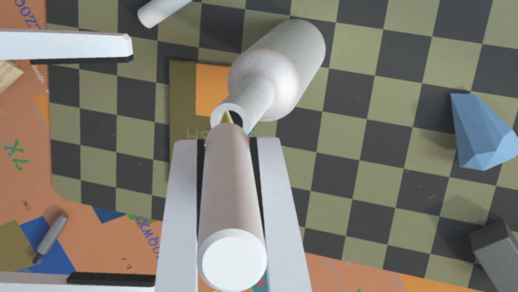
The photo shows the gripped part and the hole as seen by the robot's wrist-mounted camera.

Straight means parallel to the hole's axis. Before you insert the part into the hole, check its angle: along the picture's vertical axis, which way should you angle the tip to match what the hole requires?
Up
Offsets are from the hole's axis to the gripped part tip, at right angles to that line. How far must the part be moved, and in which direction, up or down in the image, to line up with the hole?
5.5 mm down
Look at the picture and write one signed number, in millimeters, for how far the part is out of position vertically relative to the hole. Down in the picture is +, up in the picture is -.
-5.5 mm
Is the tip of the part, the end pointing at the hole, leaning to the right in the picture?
No
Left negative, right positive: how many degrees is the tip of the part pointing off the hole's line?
-17°
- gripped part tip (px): (225, 111)
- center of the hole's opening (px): (230, 123)
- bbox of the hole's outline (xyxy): [217, 110, 243, 135]
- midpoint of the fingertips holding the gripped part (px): (227, 143)
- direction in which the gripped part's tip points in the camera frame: [-0.06, -0.29, 0.95]
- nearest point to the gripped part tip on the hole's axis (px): (226, 126)
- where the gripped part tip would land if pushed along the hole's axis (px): (229, 107)
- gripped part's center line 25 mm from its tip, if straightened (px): (202, 135)
